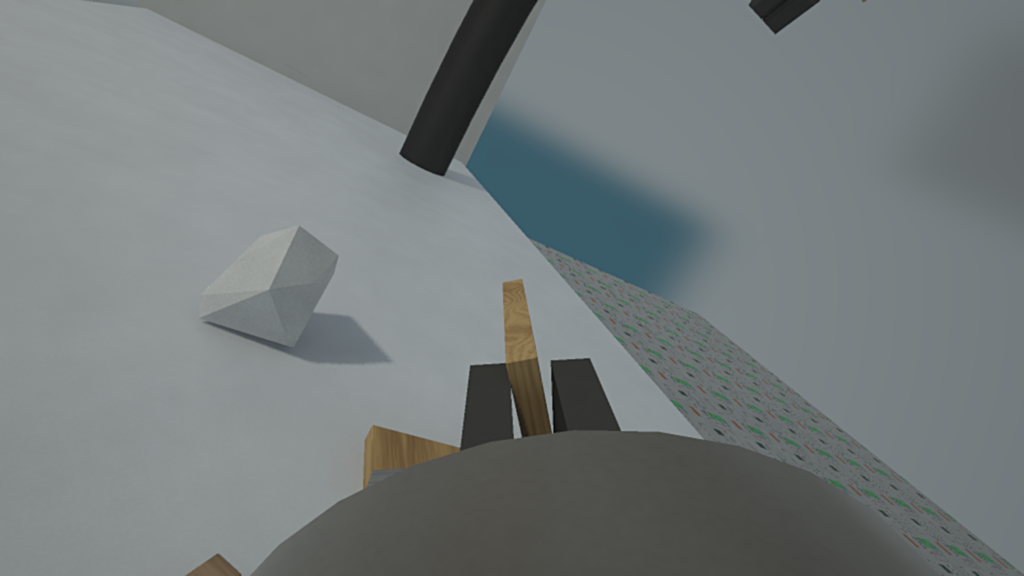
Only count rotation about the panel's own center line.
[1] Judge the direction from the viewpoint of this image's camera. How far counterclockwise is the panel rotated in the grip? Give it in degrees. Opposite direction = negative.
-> 8
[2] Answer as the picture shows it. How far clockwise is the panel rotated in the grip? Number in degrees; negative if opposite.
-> -8
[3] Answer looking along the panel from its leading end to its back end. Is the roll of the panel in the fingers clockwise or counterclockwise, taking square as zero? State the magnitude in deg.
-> 8 degrees clockwise
